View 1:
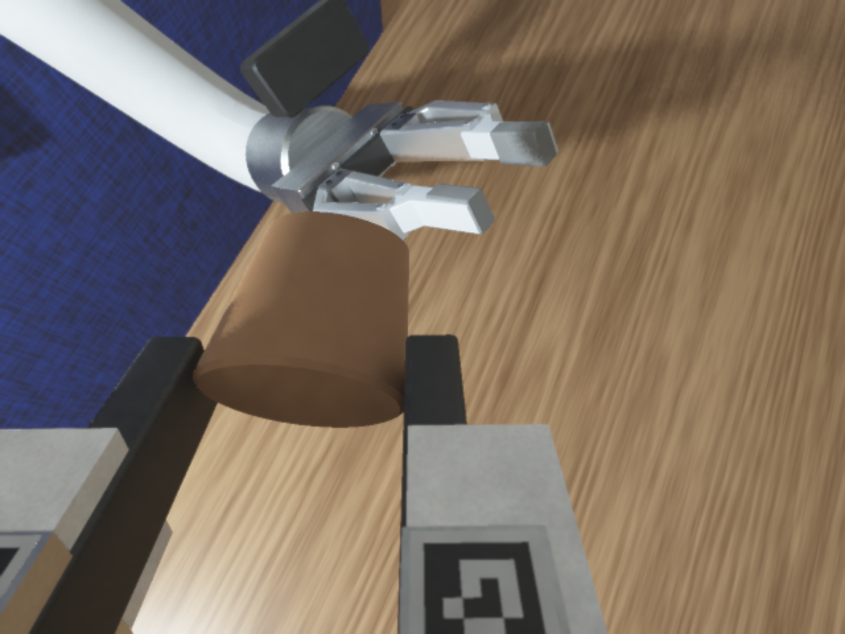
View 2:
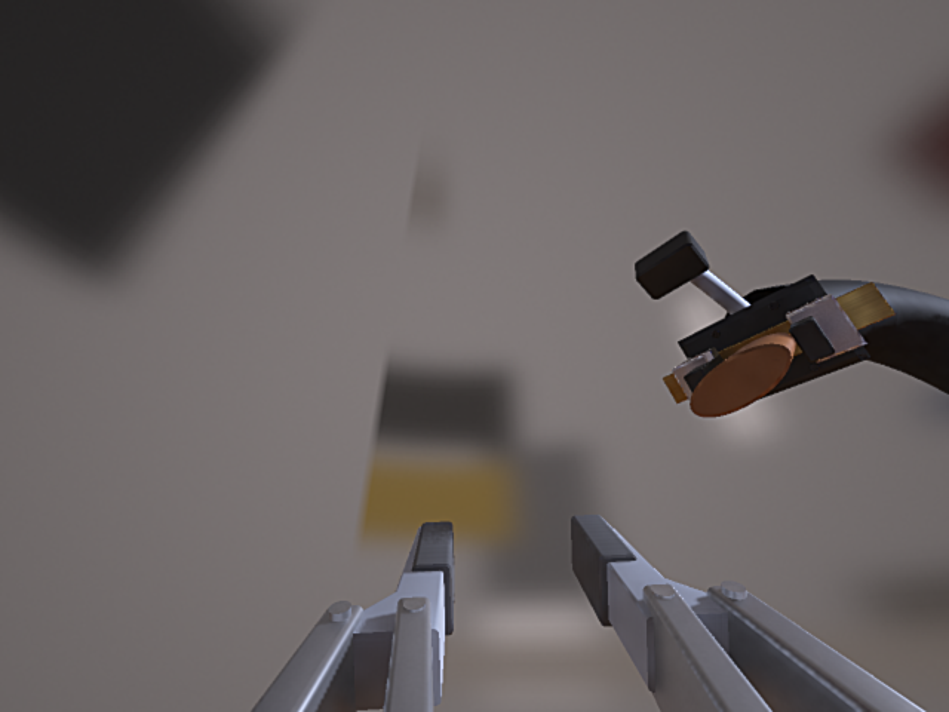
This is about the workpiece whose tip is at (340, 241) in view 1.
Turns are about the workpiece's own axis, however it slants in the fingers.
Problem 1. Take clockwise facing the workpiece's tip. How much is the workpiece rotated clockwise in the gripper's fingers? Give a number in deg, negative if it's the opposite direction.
-12
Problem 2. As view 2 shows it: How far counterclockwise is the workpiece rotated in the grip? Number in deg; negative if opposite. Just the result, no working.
12
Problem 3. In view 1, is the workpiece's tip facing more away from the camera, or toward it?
away
